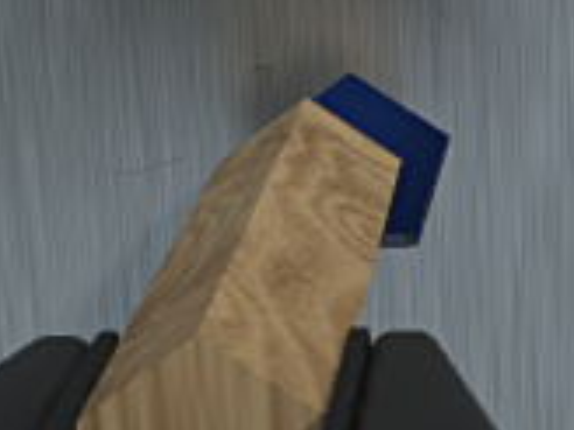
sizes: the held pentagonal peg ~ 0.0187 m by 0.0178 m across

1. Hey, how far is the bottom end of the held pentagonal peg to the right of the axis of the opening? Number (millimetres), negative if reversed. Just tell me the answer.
-4

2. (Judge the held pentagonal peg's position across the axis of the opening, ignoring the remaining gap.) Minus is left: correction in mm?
4 mm

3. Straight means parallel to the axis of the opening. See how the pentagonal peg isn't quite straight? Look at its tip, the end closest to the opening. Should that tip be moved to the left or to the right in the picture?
Left

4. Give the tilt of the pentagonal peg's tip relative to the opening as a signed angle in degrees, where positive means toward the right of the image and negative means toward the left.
+4.7°

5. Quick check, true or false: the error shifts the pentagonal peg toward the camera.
True

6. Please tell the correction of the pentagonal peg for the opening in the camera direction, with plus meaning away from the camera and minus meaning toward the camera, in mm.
+1 mm

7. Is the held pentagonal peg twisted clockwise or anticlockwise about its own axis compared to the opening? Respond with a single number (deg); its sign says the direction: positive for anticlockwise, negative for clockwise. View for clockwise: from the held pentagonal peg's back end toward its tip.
-0.2

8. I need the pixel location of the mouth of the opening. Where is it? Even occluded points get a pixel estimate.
[354, 171]

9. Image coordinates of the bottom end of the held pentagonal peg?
[311, 189]

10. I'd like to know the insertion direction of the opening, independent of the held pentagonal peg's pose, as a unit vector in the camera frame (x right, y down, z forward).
[-0.12, -0.28, 0.95]

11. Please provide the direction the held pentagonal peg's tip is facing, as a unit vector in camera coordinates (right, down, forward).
[-0.04, -0.29, 0.96]

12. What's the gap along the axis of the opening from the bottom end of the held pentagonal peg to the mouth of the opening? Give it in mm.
12 mm

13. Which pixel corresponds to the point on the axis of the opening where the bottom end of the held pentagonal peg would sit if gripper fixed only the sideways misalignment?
[353, 203]

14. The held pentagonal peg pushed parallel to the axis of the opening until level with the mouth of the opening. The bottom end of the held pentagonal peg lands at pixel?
[314, 157]

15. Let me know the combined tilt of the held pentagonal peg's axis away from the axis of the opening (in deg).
4.8°
